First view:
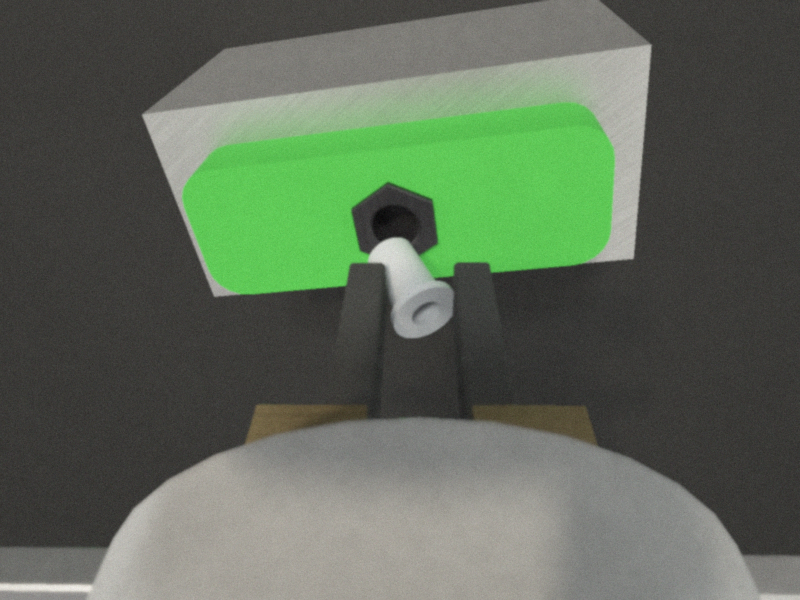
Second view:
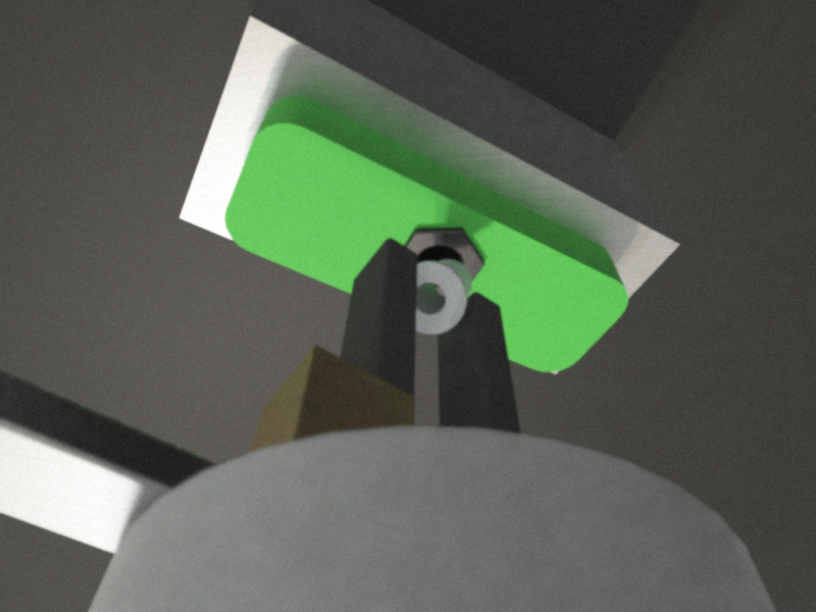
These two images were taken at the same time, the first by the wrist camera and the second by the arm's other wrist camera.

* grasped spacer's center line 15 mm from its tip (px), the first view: (415, 297)
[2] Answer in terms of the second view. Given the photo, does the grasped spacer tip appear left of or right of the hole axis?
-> right
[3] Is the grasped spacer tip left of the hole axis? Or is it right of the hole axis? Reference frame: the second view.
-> right
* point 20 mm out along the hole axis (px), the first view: (388, 269)
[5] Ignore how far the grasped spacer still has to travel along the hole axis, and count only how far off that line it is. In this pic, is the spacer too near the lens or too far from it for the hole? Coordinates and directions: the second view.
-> Too near
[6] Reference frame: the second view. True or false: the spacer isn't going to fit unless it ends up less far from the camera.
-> False
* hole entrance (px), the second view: (439, 266)
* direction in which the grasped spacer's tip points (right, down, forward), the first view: [-0.41, -0.67, 0.62]
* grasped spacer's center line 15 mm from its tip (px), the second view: (435, 294)
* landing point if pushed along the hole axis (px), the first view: (393, 237)
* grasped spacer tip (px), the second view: (448, 283)
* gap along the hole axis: 9.9 mm
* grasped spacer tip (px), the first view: (390, 256)
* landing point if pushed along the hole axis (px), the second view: (446, 260)
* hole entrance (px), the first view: (394, 228)
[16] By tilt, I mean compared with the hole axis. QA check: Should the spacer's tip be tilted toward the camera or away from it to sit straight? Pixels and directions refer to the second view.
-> The tip should be tilted 27° toward the camera.
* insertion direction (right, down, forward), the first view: [0.06, -0.58, 0.81]
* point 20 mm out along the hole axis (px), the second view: (442, 314)
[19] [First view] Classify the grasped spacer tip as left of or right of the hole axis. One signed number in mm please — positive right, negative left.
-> -0.1
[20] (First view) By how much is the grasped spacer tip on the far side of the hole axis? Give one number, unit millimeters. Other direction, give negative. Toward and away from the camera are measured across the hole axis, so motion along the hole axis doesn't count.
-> 2.7
